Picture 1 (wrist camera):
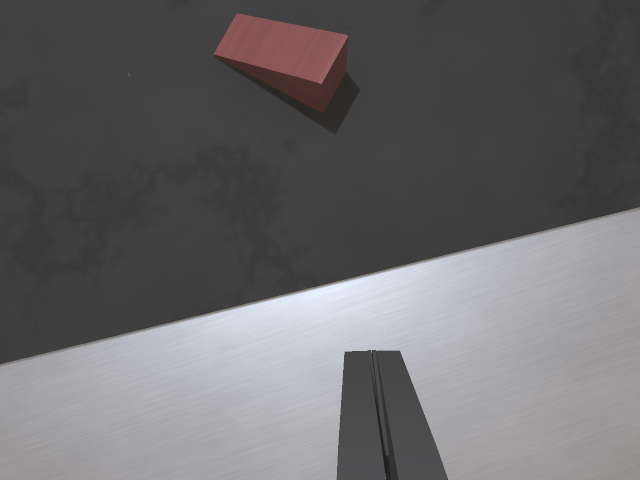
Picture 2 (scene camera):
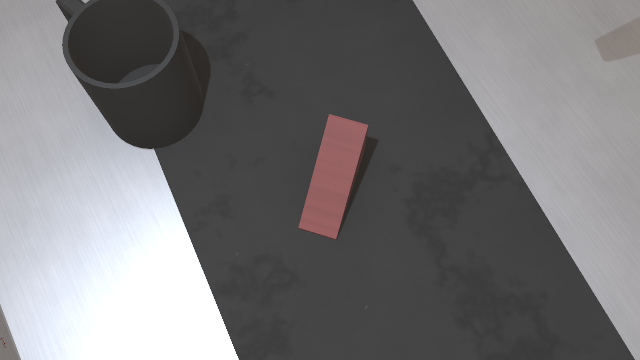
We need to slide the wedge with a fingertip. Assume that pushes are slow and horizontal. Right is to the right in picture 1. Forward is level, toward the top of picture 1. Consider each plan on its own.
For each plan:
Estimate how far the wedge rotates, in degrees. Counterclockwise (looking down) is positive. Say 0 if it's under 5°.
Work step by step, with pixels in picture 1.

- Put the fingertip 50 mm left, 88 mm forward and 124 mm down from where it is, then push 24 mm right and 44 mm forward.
Center of mass: (293, 61)
Path: (259, 158) to (304, 77)
Looking along the push, its line passes 9 mm right of the center of mass.
Pushing on the right turns it counterclockwise.
Answer: 18

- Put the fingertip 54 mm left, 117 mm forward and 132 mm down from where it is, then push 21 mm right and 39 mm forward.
Center of mass: (293, 61)
Path: (255, 110) to (293, 42)
Looking along the push, its line passes 8 mm left of the center of mass.
Pushing on the left turns it clockwise.
Answer: -36

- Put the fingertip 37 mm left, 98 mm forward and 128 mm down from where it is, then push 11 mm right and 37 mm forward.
Center of mass: (293, 61)
Path: (285, 142) to (305, 75)
Looking along the push, its line passes 8 mm right of the center of mass.
Pushing on the right turns it counterclockwise.
Answer: 21

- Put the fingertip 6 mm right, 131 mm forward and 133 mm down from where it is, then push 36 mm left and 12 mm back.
Center of mass: (293, 61)
Path: (364, 86) to (300, 108)
Looking along the push, its line passes 22 mm left of the center of mass.
Pushing on the left turns it clockwise.
Answer: -28

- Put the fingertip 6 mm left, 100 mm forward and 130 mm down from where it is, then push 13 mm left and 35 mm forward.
Center of mass: (293, 61)
Path: (341, 138) to (318, 76)
Looking along the push, its line passes 11 mm right of the center of mass.
Pushing on the right turns it counterclockwise.
Answer: 10

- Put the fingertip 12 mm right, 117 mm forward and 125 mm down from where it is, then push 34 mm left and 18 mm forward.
Center of mass: (293, 61)
Path: (375, 105) to (312, 73)
The line of the push goes through the center of mass.
That leaves almost no lever to turn it.
Answer: 0

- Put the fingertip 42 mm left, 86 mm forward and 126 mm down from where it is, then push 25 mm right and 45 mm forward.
Center of mass: (293, 61)
Path: (274, 162) to (320, 80)
Looking along the push, its line passes 17 mm right of the center of mass.
Pushing on the right turns it counterclockwise.
Answer: 22
